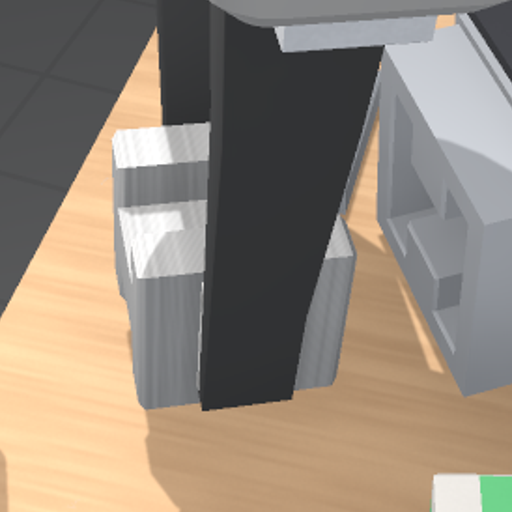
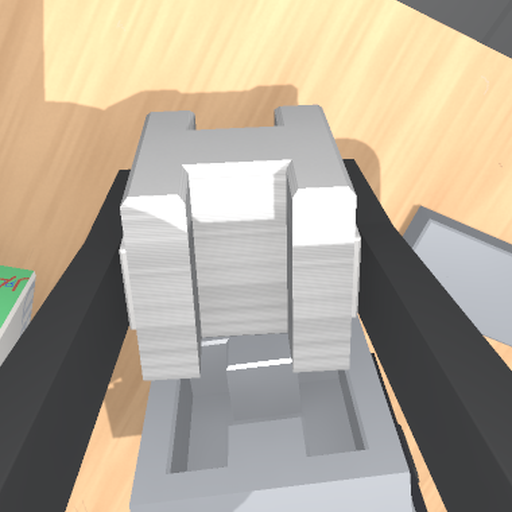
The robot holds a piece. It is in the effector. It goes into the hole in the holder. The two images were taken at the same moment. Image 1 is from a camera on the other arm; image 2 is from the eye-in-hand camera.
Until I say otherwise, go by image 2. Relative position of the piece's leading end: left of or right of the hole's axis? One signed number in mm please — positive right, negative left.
-2
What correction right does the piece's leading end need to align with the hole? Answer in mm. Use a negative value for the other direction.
2
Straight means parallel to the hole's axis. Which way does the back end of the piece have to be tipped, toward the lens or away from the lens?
Away from the lens
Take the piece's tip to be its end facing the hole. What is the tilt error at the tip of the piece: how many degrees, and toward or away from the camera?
7° away from the camera
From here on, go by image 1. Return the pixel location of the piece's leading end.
(324, 250)
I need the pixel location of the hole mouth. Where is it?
(422, 221)
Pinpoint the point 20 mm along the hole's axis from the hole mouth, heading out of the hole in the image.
(330, 244)
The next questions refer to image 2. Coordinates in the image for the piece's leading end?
(243, 310)
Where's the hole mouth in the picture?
(262, 389)
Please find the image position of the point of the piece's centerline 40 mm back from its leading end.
(236, 144)
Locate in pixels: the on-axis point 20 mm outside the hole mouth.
(251, 314)
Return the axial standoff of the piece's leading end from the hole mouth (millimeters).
22 mm
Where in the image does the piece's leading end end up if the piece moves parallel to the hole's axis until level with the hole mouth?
(255, 392)
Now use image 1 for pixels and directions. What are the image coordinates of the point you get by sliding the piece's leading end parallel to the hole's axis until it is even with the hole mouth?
(425, 224)
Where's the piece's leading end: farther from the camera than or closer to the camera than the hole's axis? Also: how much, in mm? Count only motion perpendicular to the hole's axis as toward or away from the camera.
closer, 2 mm
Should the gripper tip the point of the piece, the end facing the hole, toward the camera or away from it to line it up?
Toward the camera
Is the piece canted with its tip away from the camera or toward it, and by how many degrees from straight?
Tip away from the camera, 2°
